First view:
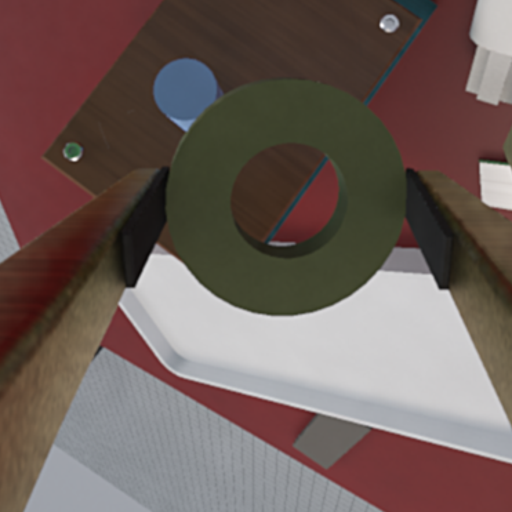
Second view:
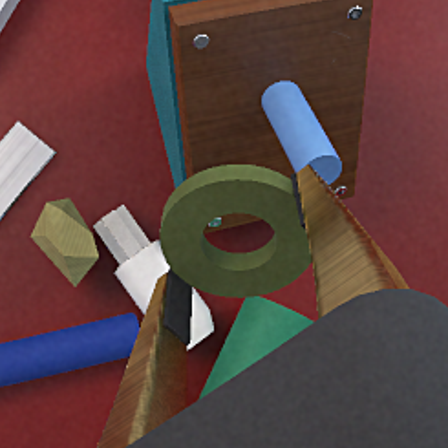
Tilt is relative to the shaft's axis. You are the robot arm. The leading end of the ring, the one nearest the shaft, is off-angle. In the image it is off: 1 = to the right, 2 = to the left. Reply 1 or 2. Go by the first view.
2

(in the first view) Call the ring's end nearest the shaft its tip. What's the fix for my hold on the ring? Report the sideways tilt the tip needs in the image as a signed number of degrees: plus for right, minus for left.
8.5°

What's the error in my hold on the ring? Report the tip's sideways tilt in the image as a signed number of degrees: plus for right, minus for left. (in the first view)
-8.5°

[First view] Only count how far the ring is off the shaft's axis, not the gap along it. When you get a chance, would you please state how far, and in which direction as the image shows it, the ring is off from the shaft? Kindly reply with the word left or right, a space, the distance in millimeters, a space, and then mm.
right 17 mm

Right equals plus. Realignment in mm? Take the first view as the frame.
-17 mm

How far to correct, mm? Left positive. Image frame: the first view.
17 mm

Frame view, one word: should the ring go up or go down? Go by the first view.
up

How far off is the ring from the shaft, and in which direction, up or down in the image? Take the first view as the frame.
18 mm down

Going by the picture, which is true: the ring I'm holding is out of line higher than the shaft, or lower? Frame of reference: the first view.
lower

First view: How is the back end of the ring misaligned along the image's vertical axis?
Tilted down

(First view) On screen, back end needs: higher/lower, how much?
Higher, 16.0°
